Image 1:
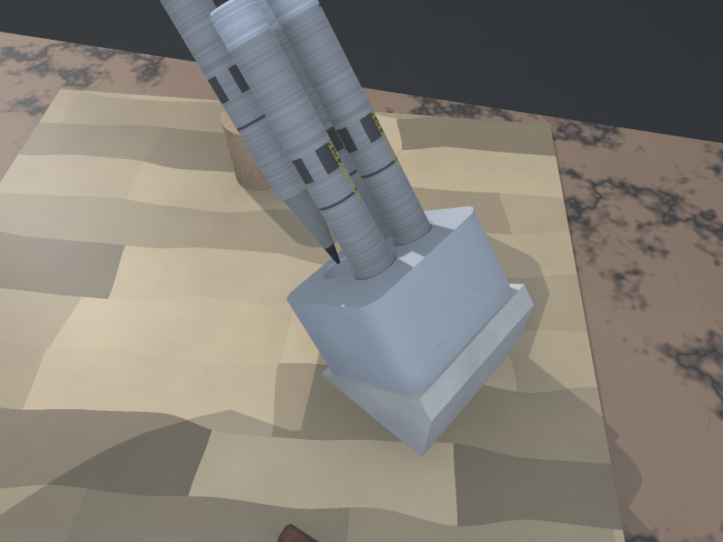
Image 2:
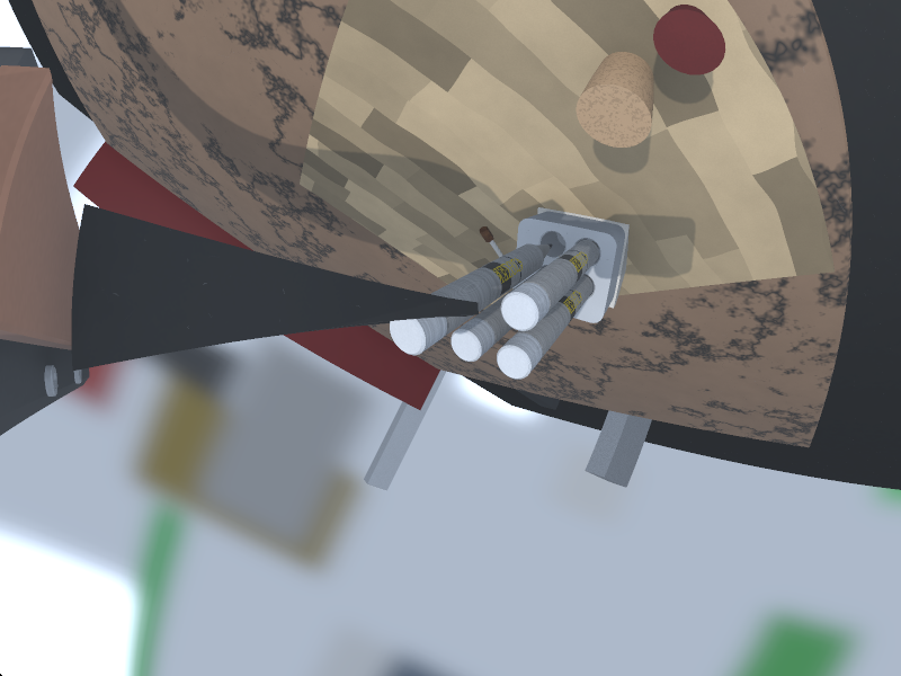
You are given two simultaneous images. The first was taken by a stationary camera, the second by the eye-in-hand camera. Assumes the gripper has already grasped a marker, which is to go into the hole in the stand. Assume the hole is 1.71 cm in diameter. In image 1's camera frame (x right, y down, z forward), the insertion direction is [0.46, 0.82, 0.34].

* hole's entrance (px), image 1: [341, 266]
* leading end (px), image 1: [338, 263]
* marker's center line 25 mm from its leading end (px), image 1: [308, 211]
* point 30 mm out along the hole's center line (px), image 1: [305, 204]
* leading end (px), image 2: [551, 245]
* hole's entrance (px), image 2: [552, 244]
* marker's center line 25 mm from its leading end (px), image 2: [537, 253]
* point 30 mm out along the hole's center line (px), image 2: [535, 255]
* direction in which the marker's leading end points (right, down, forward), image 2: [0.55, -0.39, 0.74]
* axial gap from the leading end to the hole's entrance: 1.7 mm
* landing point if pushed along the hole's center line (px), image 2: [552, 244]
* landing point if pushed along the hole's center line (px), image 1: [340, 266]
